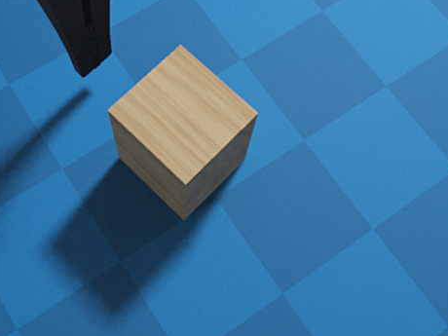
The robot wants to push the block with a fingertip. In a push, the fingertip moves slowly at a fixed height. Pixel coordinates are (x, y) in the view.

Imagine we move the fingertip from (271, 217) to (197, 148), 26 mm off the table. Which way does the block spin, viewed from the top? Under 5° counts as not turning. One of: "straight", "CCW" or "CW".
straight
